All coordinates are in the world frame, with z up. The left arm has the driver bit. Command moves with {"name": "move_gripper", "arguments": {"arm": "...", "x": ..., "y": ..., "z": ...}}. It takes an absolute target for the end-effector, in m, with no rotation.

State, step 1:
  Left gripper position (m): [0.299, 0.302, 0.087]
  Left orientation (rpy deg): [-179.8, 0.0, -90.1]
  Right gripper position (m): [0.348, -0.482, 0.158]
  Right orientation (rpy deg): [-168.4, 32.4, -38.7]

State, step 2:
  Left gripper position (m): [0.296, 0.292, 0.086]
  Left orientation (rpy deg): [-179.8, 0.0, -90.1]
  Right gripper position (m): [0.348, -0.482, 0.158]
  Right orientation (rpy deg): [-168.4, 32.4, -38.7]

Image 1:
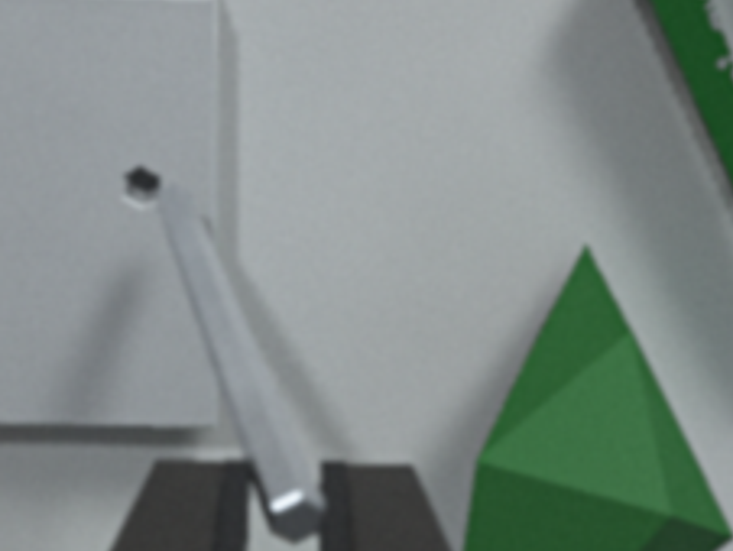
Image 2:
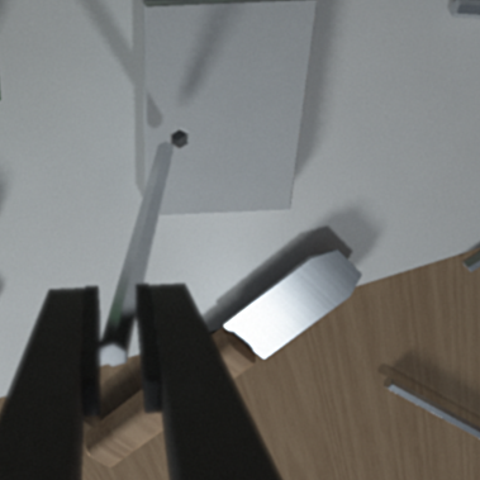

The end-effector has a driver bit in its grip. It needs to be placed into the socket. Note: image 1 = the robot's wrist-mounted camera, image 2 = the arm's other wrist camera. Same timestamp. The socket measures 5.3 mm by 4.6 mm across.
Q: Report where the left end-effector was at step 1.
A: [0.299, 0.302, 0.087]
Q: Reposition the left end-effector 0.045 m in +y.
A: {"name": "move_gripper", "arguments": {"arm": "left", "x": 0.296, "y": 0.337, "z": 0.086}}
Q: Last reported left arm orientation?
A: [-179.8, 0.0, -90.1]
